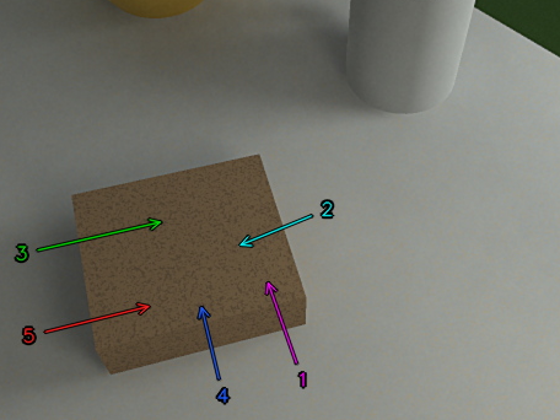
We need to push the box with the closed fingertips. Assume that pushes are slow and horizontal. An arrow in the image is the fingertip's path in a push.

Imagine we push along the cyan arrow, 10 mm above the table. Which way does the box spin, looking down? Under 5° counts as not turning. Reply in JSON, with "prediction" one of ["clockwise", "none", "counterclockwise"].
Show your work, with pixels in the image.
The push goes from [311, 215] to [240, 244].
In the image, it goes mostly left.
The center of mass is at [188, 259]. Projected to the push's height, it's at [190, 265].
The push's line passes through the center of mass.
Pushing left, through the center of mass, slides it with almost no turn.
Answer: {"prediction": "none"}
